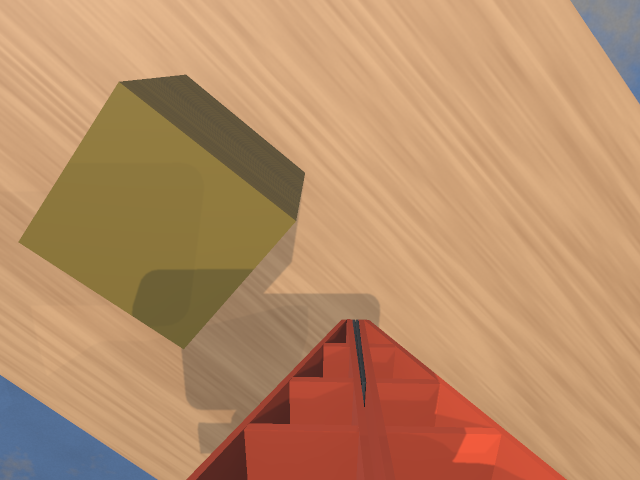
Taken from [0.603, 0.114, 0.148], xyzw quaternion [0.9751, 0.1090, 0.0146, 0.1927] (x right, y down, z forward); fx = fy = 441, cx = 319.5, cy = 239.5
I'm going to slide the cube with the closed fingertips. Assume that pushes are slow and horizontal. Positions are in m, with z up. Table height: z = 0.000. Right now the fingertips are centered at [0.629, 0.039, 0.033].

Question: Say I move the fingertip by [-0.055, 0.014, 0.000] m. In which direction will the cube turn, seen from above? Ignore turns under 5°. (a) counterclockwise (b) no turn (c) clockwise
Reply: c

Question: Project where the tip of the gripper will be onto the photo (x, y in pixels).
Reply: [180, 262]

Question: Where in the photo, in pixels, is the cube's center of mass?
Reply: [184, 201]
